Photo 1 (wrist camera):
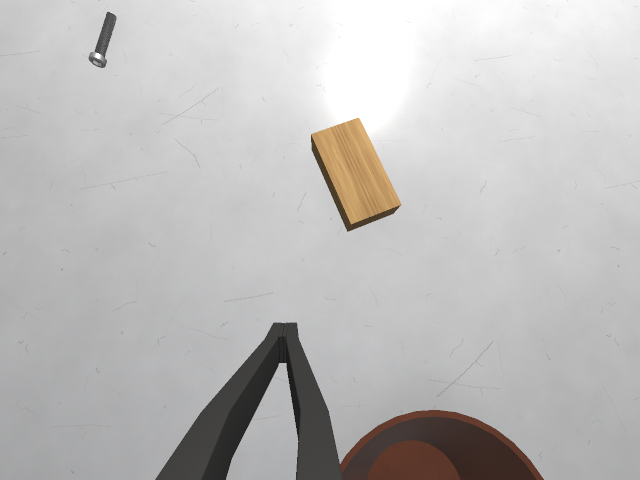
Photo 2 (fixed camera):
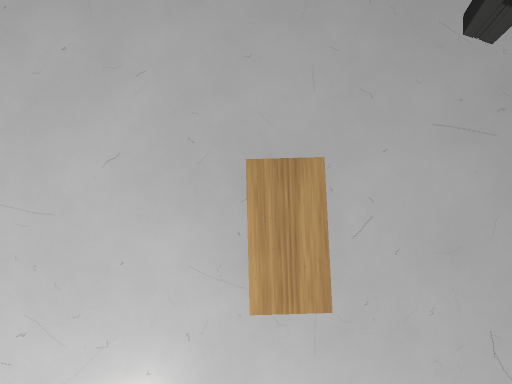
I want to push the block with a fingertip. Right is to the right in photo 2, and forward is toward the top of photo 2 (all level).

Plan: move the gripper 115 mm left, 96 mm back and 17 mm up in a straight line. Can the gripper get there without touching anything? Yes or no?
Yes
